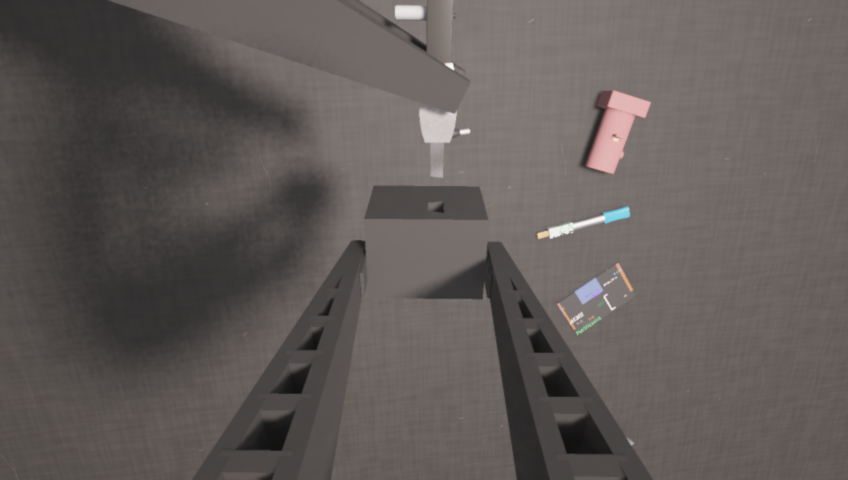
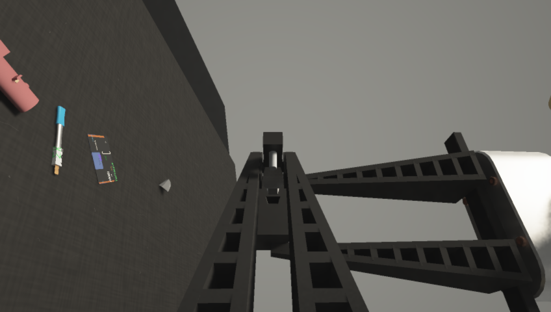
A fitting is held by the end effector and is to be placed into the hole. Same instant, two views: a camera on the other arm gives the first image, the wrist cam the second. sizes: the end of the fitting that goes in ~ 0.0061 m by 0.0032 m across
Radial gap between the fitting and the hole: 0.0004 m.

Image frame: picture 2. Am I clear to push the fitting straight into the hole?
Yes. It's lined up and straight, so push it straight in.
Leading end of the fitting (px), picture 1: (436, 173)
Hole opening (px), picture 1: (435, 206)
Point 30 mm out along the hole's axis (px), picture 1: (438, 90)
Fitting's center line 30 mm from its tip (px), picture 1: (438, 47)
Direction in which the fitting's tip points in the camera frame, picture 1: [-0.01, 0.88, 0.47]
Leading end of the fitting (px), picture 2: (272, 191)
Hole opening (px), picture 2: (272, 200)
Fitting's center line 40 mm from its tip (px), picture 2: (272, 142)
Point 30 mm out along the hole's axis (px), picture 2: (272, 169)
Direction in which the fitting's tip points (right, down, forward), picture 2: [-0.01, 0.56, 0.83]
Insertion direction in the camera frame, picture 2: [-0.01, 0.56, 0.83]
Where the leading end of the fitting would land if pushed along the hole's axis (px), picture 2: (272, 200)
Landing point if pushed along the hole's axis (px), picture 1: (435, 206)
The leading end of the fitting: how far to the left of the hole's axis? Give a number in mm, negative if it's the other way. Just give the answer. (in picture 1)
0.0
